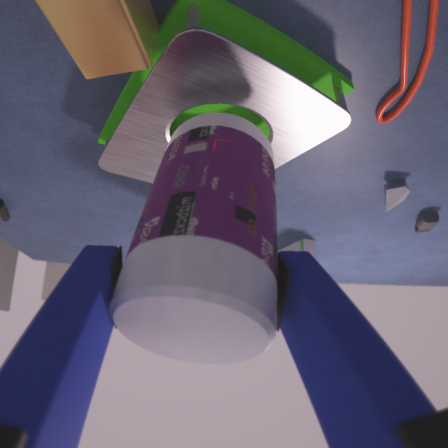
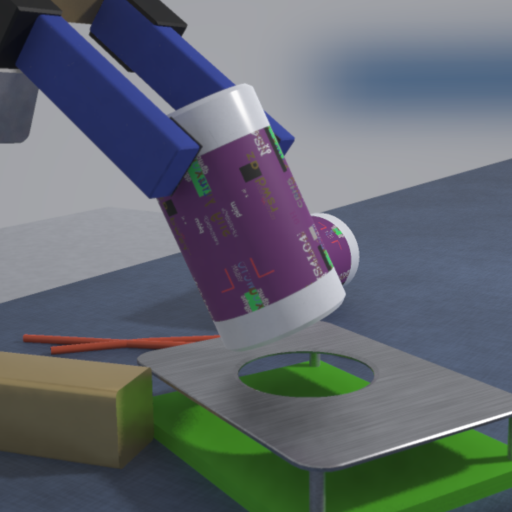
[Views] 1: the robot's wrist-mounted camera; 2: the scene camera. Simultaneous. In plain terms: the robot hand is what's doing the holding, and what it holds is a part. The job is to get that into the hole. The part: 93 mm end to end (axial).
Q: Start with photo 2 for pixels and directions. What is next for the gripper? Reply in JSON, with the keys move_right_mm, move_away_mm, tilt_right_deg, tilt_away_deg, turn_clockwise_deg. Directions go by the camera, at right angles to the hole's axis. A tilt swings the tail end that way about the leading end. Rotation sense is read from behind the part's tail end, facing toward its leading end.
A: {"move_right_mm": 7.3, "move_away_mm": -3.8, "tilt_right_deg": 24, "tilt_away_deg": -5, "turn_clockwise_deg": 0}
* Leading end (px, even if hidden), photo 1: (220, 157)
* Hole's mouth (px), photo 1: (219, 137)
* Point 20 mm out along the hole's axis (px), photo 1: (218, 169)
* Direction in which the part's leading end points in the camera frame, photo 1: [0.18, -0.75, 0.64]
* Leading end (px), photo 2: (287, 323)
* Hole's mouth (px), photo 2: (305, 370)
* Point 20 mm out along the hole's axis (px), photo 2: (305, 322)
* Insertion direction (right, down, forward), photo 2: [0.02, 0.98, 0.19]
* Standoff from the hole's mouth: 18 mm
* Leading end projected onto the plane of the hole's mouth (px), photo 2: (287, 367)
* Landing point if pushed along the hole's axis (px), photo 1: (220, 128)

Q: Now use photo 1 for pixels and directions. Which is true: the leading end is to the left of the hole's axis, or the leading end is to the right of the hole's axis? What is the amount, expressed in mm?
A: 1 mm right
